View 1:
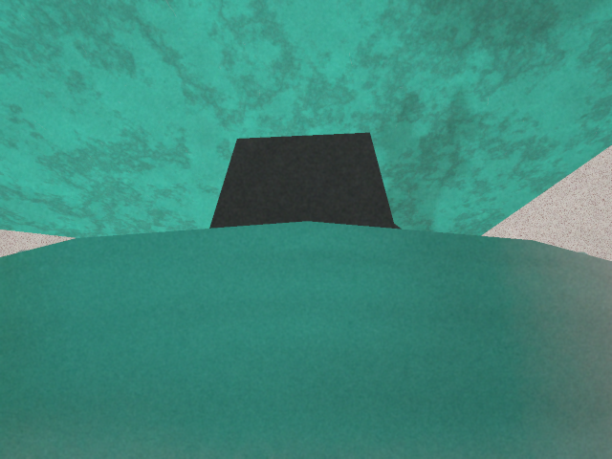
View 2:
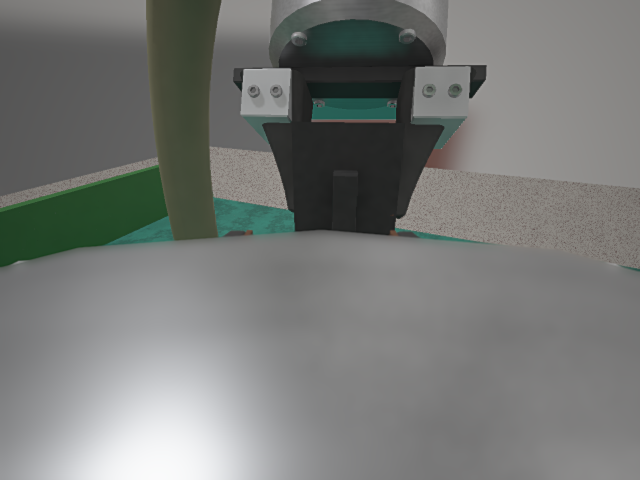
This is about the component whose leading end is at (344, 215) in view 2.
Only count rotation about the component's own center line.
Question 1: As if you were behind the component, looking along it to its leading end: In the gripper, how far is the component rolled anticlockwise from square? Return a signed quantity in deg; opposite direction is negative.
0.0
